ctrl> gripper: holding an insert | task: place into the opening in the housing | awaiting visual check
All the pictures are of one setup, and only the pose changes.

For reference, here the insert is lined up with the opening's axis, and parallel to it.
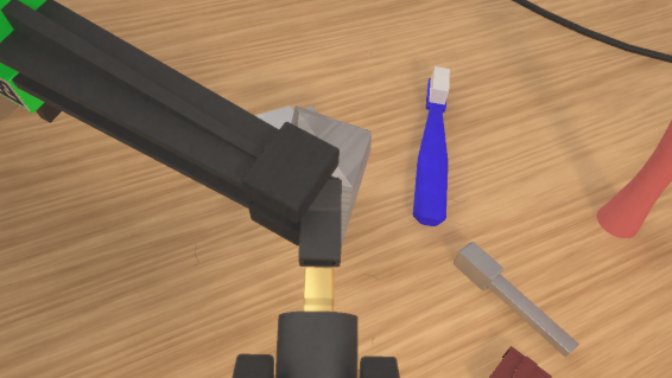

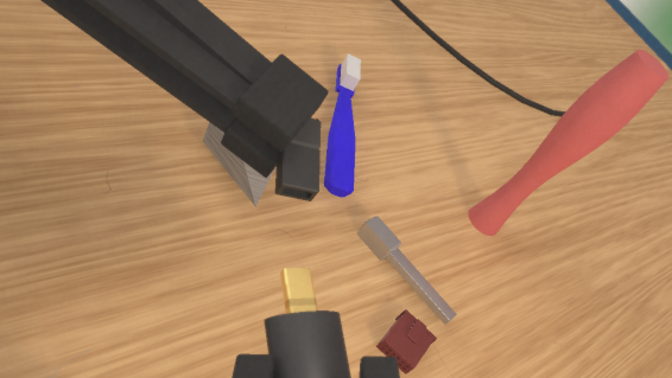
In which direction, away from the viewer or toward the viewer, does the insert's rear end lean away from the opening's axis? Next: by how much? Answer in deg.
1.9 deg away

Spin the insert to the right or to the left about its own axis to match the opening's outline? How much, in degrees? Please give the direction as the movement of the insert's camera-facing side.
1.6 deg left
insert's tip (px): [295, 270]
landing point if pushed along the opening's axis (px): [298, 190]
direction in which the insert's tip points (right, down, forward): [-0.18, -0.93, 0.32]
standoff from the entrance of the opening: 2.48 cm

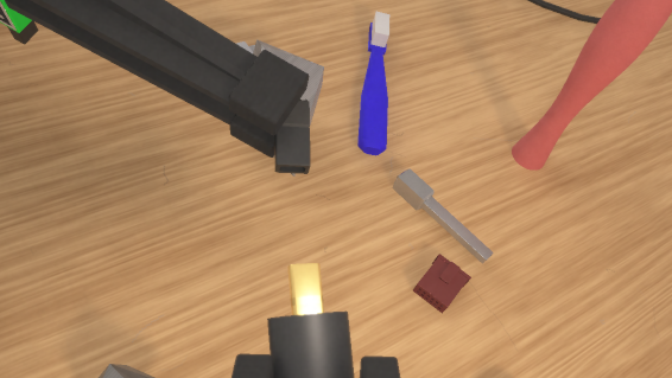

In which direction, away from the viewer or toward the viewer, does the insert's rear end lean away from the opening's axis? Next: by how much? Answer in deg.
8.0 deg away

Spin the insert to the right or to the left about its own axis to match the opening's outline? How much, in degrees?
5.7 deg left
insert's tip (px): [303, 264]
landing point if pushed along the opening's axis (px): [301, 119]
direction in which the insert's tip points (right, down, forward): [-0.10, -0.98, 0.14]
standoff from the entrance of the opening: 4.35 cm

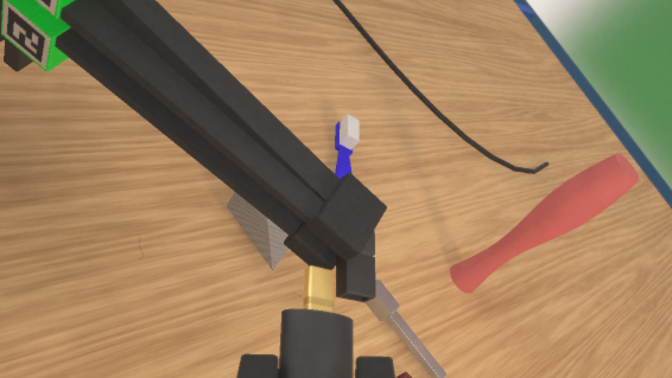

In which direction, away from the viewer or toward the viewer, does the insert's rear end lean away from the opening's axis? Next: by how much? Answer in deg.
0.0 deg

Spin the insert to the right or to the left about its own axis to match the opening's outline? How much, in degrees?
1.4 deg left
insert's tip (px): [319, 270]
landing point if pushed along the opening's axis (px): [319, 264]
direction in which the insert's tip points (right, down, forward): [0.01, -0.93, 0.37]
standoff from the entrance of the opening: 0.17 cm

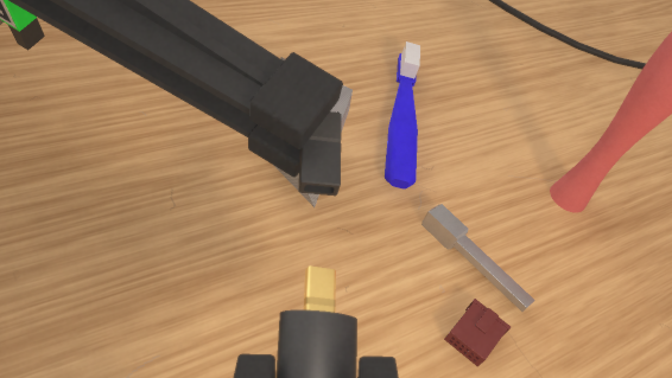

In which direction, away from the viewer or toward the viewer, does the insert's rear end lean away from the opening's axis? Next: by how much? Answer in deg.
1.0 deg away

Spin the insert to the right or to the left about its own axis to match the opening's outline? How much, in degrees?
8.7 deg left
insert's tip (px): [320, 269]
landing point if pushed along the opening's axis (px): [322, 190]
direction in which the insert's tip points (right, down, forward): [0.02, -0.94, 0.35]
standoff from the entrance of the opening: 2.48 cm
